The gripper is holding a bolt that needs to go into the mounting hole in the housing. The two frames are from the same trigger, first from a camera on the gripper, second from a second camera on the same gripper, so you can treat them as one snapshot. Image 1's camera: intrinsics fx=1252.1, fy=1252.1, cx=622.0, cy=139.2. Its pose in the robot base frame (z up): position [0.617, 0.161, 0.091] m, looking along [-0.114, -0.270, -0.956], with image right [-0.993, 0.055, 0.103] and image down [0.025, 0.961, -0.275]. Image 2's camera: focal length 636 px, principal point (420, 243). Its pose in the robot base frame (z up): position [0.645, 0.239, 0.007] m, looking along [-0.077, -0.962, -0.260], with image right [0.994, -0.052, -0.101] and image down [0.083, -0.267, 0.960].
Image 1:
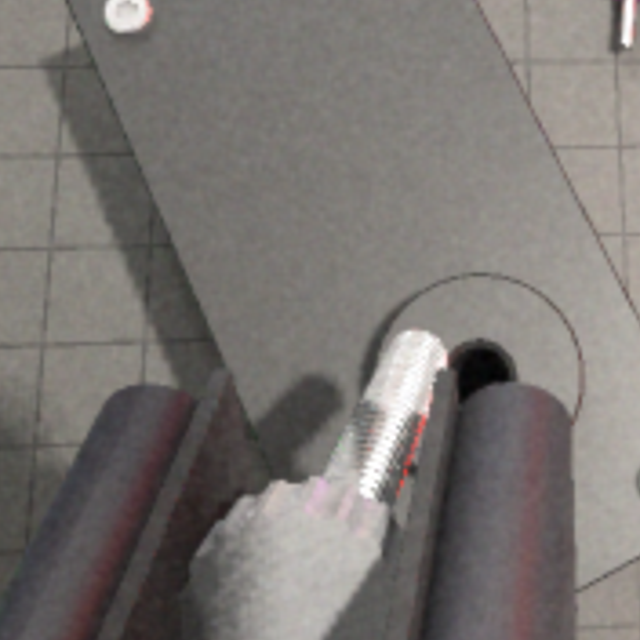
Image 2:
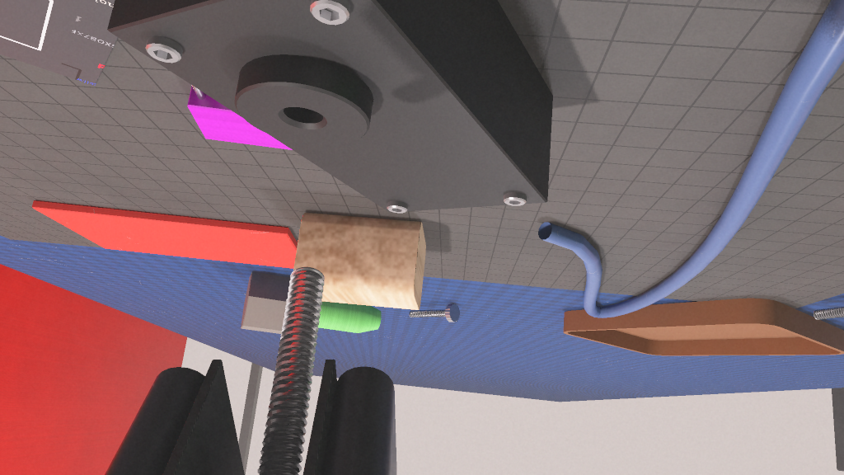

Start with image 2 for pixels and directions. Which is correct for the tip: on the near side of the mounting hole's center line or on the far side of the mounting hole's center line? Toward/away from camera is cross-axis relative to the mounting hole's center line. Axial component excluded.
Near side

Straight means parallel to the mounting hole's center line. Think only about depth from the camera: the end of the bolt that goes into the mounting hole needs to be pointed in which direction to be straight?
Toward the camera

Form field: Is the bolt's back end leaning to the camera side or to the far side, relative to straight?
The back end leans 27° to the camera side.
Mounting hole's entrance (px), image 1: (478, 377)
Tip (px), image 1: (417, 357)
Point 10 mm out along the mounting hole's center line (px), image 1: (478, 367)
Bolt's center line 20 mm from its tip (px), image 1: (366, 468)
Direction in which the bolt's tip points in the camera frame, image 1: [0.00, -0.18, 0.98]
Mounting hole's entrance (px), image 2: (302, 118)
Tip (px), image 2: (307, 276)
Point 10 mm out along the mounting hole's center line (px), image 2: (293, 178)
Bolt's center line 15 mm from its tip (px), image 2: (294, 367)
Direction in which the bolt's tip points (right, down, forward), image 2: [0.00, -0.75, 0.66]
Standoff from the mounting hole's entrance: 25.0 mm
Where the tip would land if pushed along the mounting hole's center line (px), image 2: (331, 119)
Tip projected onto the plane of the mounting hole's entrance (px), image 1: (430, 385)
